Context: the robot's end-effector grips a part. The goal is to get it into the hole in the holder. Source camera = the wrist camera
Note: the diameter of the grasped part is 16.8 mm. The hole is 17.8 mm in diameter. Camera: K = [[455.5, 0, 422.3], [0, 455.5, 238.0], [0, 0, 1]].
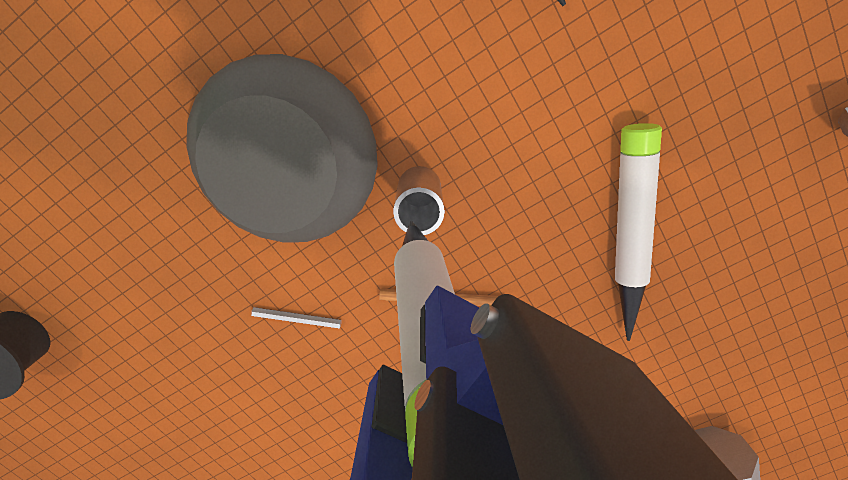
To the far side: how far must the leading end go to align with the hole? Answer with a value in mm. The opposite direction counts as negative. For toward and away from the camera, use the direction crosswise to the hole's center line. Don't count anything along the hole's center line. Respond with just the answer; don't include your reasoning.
-2.7

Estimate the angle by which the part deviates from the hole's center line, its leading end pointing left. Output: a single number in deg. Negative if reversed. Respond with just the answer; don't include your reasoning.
+5.2

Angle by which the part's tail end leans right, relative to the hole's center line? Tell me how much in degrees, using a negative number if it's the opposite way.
+5.2

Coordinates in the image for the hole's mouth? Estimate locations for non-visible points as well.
(418, 212)

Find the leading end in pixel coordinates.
(411, 222)

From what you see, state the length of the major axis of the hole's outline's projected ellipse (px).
42

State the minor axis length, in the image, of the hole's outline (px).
39

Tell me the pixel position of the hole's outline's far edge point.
(418, 231)

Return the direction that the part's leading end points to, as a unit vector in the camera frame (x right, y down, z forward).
[-0.09, -0.38, 0.92]

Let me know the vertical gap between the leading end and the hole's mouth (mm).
6.3

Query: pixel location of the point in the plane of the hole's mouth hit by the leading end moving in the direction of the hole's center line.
(411, 217)
